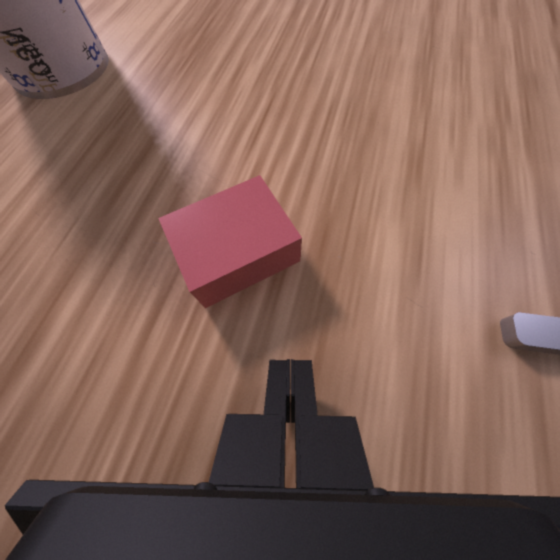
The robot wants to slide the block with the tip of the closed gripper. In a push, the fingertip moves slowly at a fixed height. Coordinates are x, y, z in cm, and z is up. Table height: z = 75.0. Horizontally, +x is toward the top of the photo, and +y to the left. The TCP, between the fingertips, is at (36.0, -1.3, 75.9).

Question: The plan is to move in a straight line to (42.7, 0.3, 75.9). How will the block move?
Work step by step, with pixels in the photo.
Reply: The push goes from (290, 371) to (256, 230).
In the photo, it goes mostly up.
The center of mass is at (233, 240).
The push's line passes right of the center of mass.
Pushing up, right of the center of mass, turns it counterclockwise.
Answer: It slides, and turns counterclockwise by about 30° (seen from above).

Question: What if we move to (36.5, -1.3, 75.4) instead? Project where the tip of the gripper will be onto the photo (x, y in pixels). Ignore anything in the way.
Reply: (290, 359)
